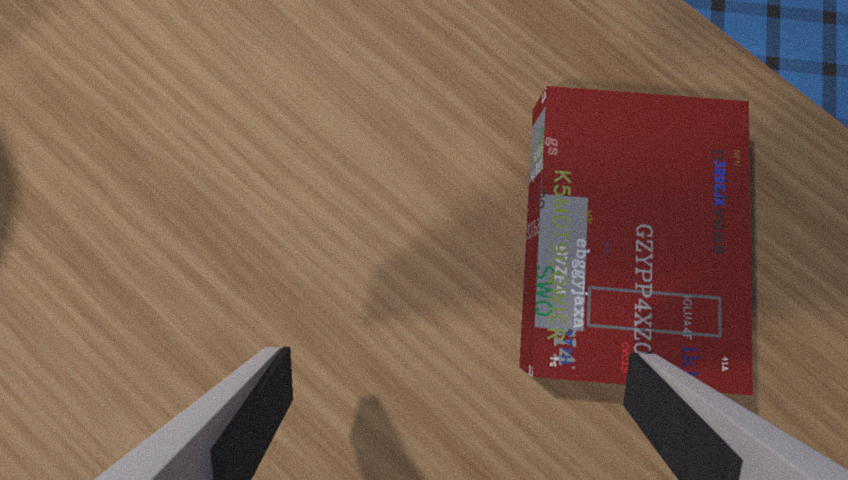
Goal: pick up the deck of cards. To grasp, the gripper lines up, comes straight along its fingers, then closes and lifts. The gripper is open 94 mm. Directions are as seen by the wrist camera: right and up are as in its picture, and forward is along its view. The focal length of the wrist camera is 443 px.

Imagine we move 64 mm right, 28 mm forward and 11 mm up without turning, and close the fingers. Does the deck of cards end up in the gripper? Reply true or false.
true

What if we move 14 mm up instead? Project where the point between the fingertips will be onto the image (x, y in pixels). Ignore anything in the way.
(460, 326)
